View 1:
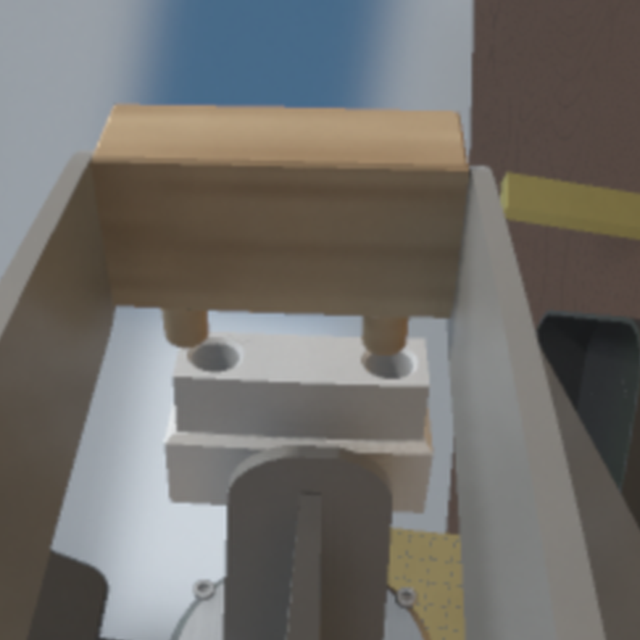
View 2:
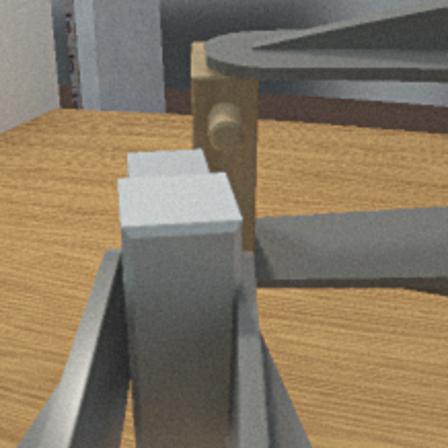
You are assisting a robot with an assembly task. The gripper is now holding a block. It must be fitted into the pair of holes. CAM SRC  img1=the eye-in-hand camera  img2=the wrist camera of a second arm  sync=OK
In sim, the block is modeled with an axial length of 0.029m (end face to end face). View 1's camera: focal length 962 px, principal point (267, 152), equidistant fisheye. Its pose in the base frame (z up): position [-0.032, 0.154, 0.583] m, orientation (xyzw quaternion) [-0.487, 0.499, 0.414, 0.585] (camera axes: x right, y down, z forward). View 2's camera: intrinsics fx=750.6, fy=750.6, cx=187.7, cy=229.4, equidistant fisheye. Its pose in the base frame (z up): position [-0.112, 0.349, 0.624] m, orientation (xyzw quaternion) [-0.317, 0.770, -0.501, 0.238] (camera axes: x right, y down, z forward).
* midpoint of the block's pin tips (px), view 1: (285, 340)
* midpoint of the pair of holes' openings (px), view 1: (302, 358)
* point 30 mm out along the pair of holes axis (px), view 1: (308, 159)
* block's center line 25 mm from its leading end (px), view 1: (281, 166)
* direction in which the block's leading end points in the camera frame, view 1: [0.02, 0.83, 0.55]
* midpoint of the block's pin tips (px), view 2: (226, 205)
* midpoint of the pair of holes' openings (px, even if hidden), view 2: (166, 256)
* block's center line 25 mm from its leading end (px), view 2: (222, 141)
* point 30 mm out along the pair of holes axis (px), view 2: (152, 170)
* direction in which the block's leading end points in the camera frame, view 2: [-0.01, 0.51, -0.86]
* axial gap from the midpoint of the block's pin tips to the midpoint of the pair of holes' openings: 11 mm
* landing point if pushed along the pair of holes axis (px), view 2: (238, 240)
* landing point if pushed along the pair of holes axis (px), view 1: (283, 409)

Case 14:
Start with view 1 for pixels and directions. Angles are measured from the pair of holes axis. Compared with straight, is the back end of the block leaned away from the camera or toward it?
Toward the camera

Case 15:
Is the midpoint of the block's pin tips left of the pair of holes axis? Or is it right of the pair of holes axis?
left

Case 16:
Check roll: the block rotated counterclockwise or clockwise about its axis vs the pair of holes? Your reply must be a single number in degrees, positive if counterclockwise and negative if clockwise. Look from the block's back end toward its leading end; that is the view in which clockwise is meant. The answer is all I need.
-1

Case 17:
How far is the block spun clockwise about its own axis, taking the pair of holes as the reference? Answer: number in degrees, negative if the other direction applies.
1

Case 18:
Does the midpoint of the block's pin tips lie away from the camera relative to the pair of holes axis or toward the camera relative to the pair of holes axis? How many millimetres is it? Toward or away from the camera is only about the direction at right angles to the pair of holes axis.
toward, 11 mm

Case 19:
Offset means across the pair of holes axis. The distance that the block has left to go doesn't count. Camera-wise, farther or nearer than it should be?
Nearer
